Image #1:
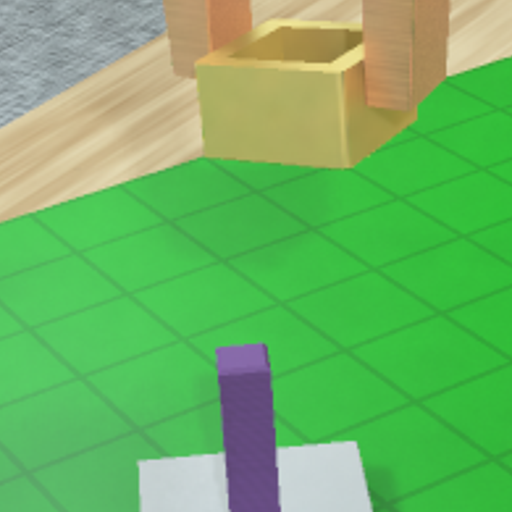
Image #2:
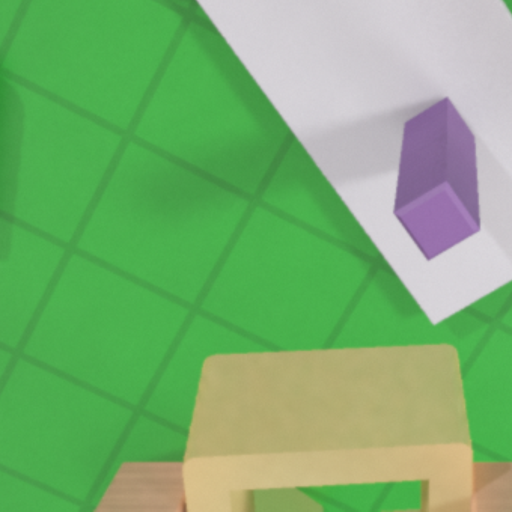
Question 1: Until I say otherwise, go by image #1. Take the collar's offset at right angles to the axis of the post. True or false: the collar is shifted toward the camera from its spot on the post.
False

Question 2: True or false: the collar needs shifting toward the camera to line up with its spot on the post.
True

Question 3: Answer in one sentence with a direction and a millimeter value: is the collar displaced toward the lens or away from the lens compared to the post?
It is displaced 3.1 mm away from the lens.

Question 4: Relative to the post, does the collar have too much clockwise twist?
Yes.

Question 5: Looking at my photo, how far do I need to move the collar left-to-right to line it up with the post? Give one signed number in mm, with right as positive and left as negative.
-13.9 mm

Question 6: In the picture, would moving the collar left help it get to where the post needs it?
Yes

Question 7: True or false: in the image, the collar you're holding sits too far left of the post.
False

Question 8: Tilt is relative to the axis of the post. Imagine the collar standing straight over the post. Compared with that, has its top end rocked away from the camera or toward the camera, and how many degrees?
Away from the camera, 7 degrees.

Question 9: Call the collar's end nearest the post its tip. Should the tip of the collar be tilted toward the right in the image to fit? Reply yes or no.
no

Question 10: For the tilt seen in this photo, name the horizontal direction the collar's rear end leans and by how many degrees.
Left, 2°

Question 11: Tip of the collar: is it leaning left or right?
Right.
